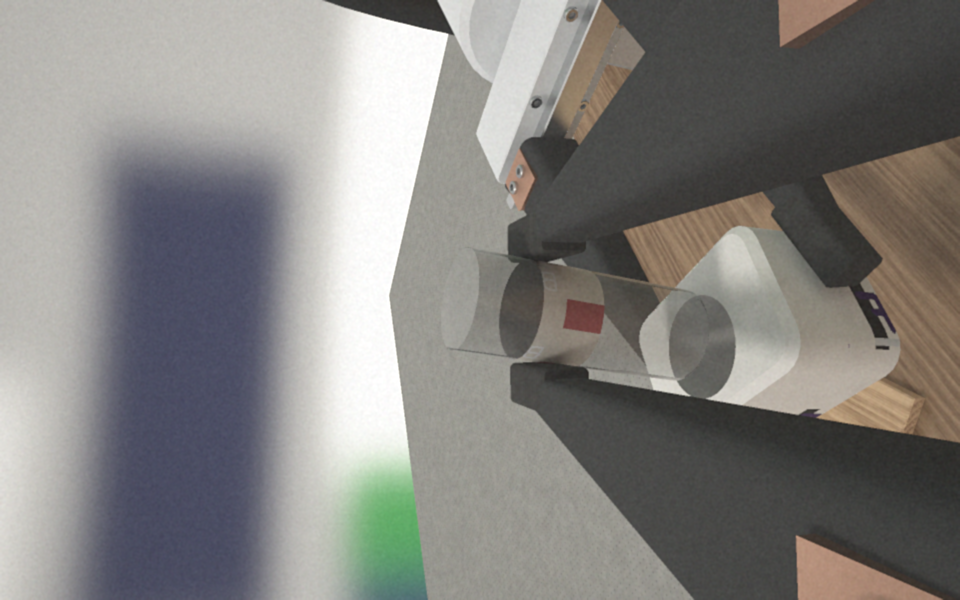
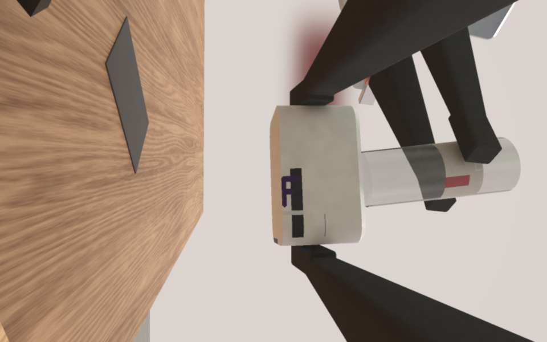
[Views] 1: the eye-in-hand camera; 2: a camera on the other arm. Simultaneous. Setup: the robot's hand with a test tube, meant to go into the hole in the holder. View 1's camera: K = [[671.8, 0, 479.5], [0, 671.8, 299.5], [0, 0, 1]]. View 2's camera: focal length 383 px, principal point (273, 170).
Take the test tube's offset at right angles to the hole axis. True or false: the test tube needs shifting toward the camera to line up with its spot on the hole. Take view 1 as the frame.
True
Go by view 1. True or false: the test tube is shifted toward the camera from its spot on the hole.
False
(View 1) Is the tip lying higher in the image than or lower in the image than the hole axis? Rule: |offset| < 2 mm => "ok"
higher
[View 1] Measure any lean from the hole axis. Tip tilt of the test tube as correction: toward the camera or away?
As correction, the tip should be tilted 2° toward the camera.
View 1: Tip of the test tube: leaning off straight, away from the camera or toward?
Away
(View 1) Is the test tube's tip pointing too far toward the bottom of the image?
Yes
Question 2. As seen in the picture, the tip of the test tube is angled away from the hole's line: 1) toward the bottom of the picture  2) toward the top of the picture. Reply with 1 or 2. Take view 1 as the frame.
1
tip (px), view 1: (680, 335)
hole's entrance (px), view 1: (699, 346)
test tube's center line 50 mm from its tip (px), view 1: (492, 304)
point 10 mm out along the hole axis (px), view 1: (664, 345)
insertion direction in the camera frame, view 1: [0.94, 0.06, 0.33]
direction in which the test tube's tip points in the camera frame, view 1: [0.92, 0.15, 0.36]
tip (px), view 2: (360, 179)
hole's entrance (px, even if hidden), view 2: (348, 179)
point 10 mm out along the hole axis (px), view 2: (372, 179)
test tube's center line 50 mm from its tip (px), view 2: (482, 166)
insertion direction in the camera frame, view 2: [-0.99, 0.02, -0.10]
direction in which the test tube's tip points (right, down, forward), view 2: [-0.99, 0.11, -0.05]
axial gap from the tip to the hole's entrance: 4.2 mm
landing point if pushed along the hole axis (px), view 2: (350, 179)
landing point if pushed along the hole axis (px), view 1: (695, 336)
